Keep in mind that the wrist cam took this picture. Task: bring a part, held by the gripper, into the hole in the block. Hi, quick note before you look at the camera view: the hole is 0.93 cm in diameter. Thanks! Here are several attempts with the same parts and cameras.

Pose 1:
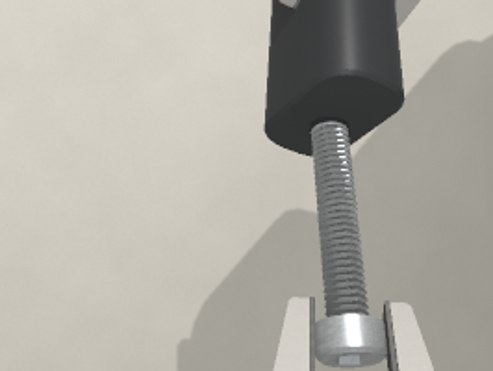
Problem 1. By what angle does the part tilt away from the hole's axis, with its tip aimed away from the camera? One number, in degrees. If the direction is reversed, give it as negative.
-3

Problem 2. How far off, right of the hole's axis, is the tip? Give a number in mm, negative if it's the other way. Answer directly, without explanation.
0.0

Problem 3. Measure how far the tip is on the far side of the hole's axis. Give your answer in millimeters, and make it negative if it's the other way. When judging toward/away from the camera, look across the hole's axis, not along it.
-1.6
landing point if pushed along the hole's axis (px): (329,124)
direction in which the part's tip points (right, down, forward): [-0.01, -0.78, 0.63]

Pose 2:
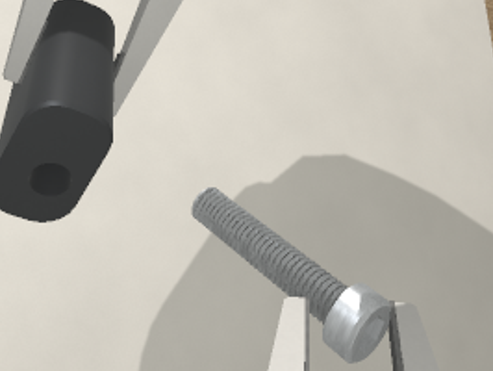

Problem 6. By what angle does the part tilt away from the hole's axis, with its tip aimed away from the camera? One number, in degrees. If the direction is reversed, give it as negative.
3

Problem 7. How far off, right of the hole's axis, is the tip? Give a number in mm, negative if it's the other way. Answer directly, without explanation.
33.1
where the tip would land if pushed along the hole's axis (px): (199,168)
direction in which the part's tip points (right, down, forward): [-0.67, -0.33, 0.66]

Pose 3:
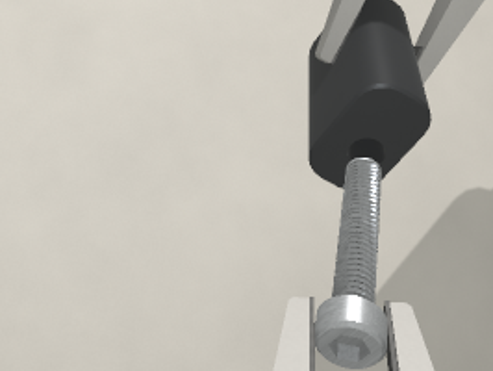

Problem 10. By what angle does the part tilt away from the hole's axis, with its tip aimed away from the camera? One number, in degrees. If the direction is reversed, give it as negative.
-1

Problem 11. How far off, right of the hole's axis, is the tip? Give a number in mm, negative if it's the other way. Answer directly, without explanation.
-1.1

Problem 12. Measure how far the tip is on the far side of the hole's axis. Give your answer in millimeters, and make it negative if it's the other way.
-7.1
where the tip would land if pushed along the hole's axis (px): (359,130)
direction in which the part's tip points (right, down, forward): [0.20, -0.49, 0.85]

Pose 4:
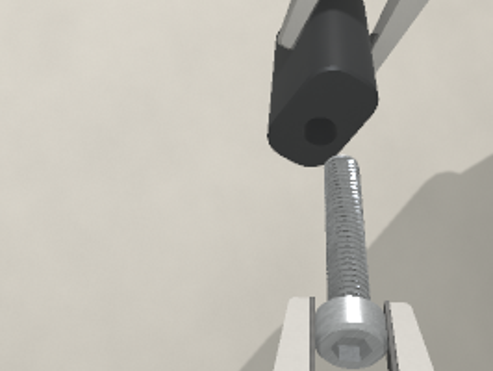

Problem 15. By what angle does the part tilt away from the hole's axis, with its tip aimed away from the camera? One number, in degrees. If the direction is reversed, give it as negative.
-2

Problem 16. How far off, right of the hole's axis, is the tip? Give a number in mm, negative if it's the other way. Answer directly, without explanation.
4.8

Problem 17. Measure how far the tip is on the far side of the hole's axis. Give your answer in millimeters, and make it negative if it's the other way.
-10.2
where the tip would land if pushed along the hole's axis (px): (337,99)
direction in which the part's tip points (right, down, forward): [0.08, -0.51, 0.86]

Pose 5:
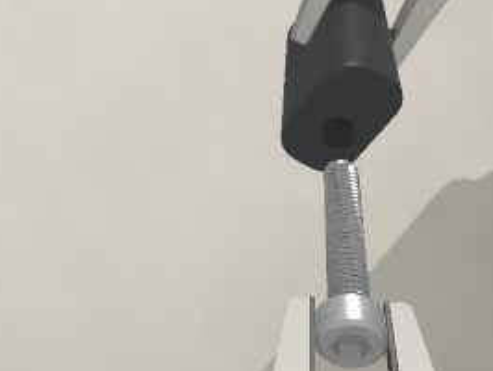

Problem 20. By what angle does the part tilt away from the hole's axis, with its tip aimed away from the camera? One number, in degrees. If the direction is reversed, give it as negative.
0

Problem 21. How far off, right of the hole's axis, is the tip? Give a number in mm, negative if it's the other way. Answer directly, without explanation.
0.0

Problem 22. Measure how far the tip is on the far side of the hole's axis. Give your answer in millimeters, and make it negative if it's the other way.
0.0
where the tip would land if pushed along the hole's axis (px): (338,133)
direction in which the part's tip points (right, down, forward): [0.08, -0.47, 0.88]

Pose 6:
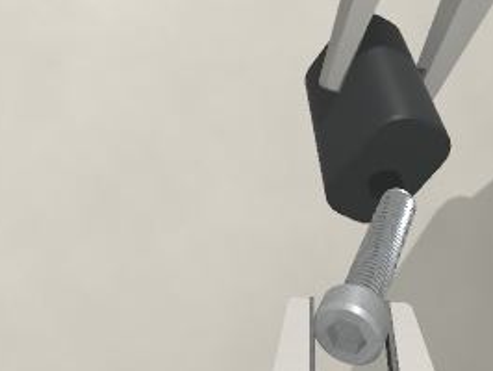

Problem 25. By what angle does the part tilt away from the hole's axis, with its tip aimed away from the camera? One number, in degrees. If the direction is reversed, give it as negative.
18

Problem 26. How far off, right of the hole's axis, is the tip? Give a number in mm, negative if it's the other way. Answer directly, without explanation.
1.8

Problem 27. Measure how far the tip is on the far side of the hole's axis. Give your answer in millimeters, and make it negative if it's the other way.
-2.0
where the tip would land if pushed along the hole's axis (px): (390,177)
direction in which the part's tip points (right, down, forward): [0.39, -0.28, 0.88]

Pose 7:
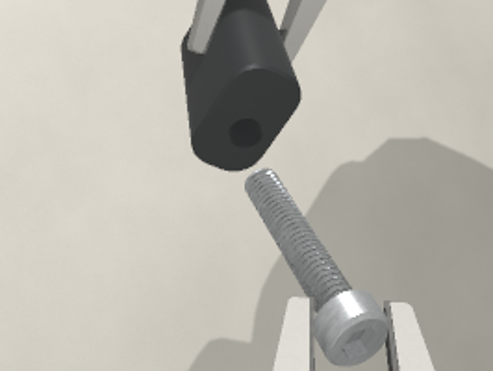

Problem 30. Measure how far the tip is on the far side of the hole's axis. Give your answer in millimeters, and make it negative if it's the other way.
-5.2
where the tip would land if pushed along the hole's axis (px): (244,116)
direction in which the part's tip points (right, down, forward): [-0.36, -0.42, 0.83]
